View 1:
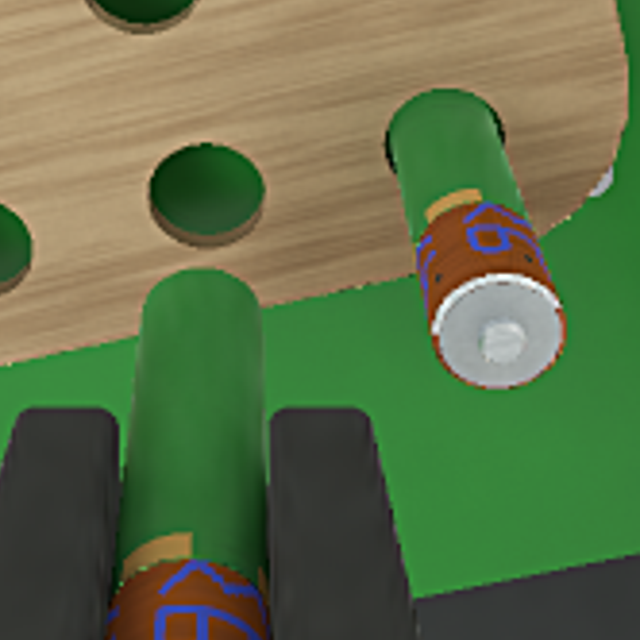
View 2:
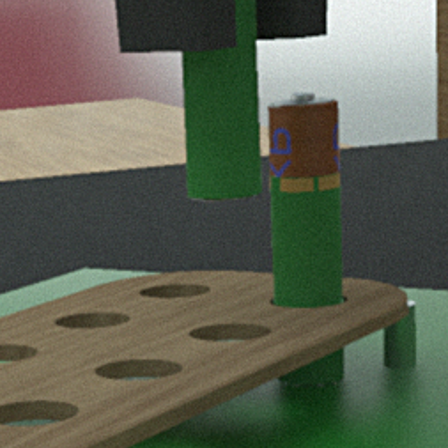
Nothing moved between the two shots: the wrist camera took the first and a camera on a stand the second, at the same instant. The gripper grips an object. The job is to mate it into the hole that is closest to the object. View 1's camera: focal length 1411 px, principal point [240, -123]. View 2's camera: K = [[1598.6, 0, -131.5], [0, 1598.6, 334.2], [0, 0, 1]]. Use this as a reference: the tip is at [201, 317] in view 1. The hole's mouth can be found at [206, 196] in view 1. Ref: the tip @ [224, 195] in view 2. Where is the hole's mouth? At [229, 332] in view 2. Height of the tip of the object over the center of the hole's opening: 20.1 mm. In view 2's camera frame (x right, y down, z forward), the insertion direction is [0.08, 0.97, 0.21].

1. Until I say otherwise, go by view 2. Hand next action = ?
It's lined up and straight, so guide it straight in.
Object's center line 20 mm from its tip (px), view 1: [194, 481]
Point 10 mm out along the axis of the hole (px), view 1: [204, 252]
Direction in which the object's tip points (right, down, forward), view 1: [0.00, -0.30, 0.95]
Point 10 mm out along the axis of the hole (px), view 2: [227, 265]
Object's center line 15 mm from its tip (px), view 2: [220, 91]
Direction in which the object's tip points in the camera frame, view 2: [0.08, 0.97, 0.21]
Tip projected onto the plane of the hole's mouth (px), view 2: [230, 332]
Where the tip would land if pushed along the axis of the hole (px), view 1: [207, 196]
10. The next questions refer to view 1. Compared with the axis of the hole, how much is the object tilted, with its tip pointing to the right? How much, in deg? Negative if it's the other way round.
0.0
